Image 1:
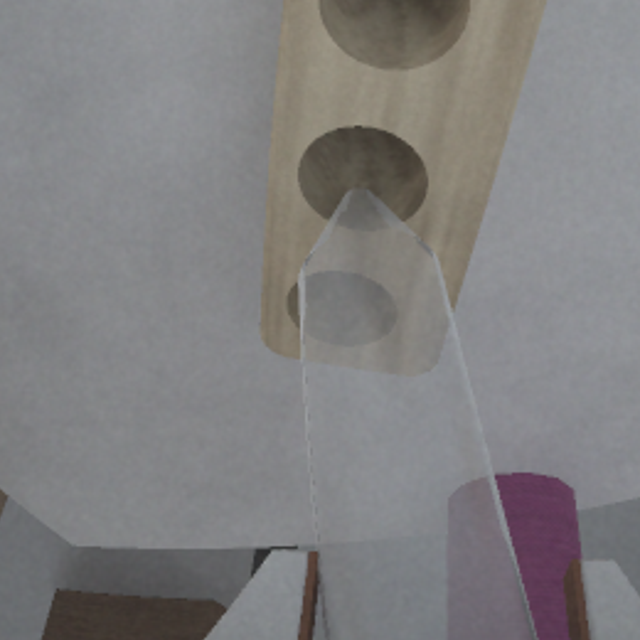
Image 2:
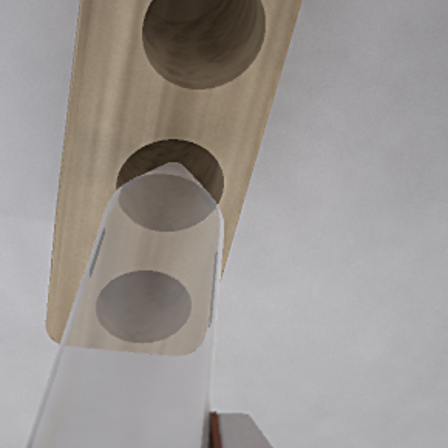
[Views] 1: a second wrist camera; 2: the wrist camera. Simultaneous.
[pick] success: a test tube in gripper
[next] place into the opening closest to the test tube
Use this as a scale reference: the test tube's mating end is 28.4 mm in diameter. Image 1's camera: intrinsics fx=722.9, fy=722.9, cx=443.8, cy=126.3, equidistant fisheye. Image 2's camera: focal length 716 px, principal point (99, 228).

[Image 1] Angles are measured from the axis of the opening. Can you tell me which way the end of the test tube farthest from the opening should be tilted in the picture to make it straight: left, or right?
Left

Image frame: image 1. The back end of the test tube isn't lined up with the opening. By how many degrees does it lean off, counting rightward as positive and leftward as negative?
+11°

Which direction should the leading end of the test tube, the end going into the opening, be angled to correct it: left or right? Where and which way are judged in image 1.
right

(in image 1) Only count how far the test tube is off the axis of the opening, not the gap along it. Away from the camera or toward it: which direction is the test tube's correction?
Toward the camera.

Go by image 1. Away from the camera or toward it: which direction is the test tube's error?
Away from the camera.

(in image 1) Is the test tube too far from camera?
Yes
